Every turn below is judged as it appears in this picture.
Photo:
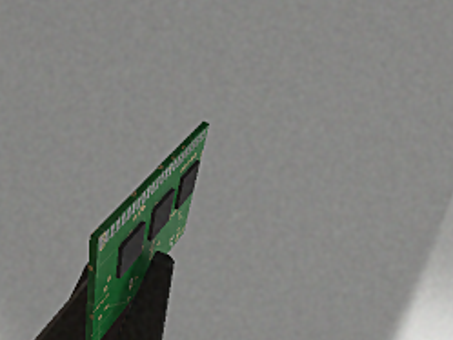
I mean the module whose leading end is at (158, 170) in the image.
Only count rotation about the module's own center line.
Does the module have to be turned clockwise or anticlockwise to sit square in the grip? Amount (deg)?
Anticlockwise, 12.5°

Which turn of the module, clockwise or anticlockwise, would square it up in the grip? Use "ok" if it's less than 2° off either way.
Anticlockwise
